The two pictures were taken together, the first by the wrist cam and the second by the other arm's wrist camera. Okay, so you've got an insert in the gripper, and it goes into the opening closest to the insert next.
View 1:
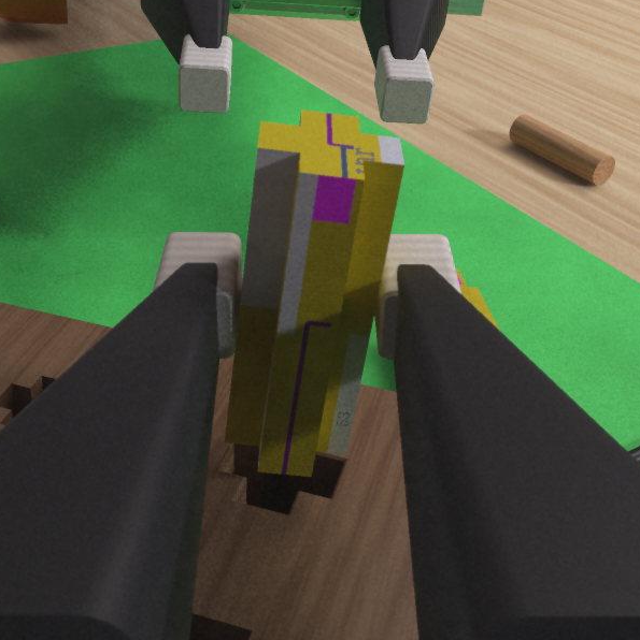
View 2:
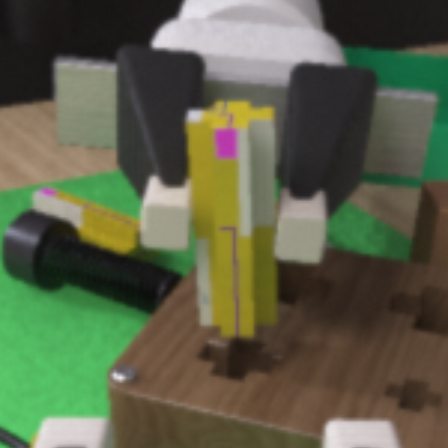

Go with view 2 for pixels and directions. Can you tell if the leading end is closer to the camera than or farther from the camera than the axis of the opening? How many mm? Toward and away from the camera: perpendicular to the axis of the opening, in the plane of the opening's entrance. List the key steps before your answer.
View 2: leading end at (238, 316), opening at (238, 357)
View 1: leading end at (286, 430), opening at (281, 463)
Let g be the gap along the axis, d the offset away from view 2's camera, and s the offset to the right in view 2
s ≈ -0.5 mm
In view 2 it looks 10.1 mm out along the axis: 0.84 g + 0.54 d = 10.1
In view 1 it looks 5.0 mm out along the axis: 0.72 g - 0.7 d - 0.01 s = 5.0
Solving: g = 10.0 mm, d = 3.1 mm
Answer: 3.1 mm farther

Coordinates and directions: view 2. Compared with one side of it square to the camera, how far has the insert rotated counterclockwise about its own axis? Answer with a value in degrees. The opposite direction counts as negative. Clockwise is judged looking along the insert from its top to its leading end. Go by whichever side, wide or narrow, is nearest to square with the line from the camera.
-3

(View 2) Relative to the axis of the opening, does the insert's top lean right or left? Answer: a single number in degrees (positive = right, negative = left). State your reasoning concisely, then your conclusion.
Leading end at (238, 316)
30 mm back along its center line: (234, 201)
If it were straight, that would be at (244, 202)
The difference has a component of 10.3 px left
At about 4.38 px/mm, that's 10.3 / 4.38 = 2.4 mm
Its top leans asin(2.4 / 30) = 5° that way, so its leading end points right
Answer: -5

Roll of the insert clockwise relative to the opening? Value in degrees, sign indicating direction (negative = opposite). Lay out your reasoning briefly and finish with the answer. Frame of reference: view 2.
Across its leading end, its midline runs from (201, 317) to (276, 316)
Matched to the opening, that would run from (203, 311) to (274, 321)
So it's rolled about 16° counterclockwise
Answer: -16
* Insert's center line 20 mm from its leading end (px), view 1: (302, 327)
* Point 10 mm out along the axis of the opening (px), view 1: (283, 416)
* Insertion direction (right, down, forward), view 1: [-0.06, 0.86, 0.50]
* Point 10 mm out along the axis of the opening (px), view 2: (240, 323)
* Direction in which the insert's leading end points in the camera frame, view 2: [0.04, 0.81, 0.58]
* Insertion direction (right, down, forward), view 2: [-0.04, 0.81, 0.59]
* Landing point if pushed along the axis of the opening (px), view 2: (237, 350)
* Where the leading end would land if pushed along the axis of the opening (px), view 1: (283, 477)

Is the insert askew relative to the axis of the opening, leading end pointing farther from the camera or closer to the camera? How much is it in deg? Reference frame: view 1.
0 degrees
